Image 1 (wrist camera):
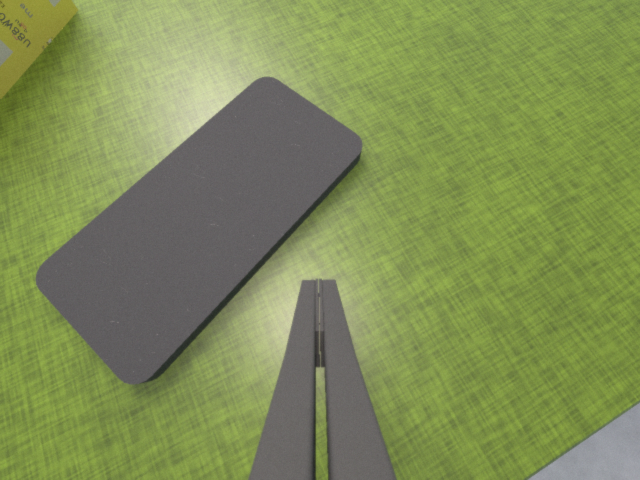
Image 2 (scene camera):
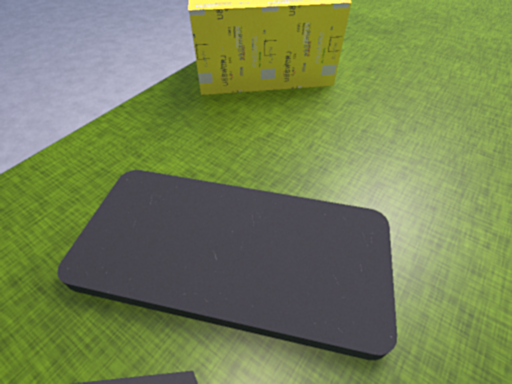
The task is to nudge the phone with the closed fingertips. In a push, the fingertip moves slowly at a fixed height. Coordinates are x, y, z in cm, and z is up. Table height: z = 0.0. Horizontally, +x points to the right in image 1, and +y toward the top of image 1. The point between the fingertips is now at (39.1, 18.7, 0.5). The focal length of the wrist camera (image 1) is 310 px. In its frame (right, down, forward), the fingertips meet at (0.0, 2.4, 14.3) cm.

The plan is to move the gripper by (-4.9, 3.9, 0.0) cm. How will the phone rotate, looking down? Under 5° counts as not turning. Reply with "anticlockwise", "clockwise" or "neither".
neither

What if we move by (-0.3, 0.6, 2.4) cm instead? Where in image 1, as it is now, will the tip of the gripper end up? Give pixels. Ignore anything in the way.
(312, 267)
